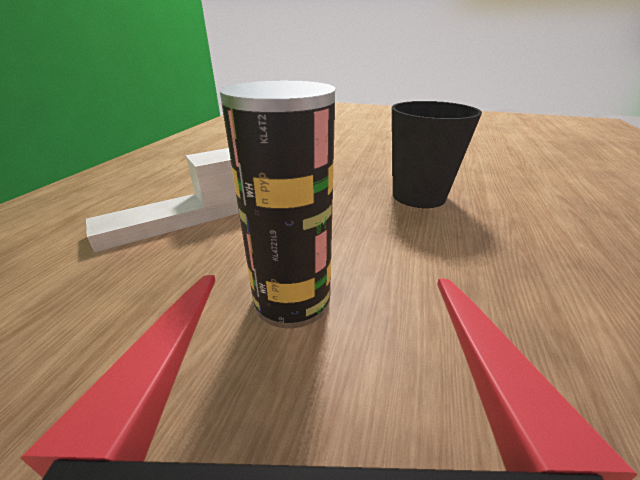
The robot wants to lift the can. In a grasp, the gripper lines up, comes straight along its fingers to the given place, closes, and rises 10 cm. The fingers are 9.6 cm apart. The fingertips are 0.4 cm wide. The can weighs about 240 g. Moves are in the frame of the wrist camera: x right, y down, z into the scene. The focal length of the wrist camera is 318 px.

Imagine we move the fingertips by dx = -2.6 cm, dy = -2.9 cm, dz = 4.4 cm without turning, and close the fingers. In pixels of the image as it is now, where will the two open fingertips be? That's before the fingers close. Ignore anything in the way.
(195, 218) and (363, 220)

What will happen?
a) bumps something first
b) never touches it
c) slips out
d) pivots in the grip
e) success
e
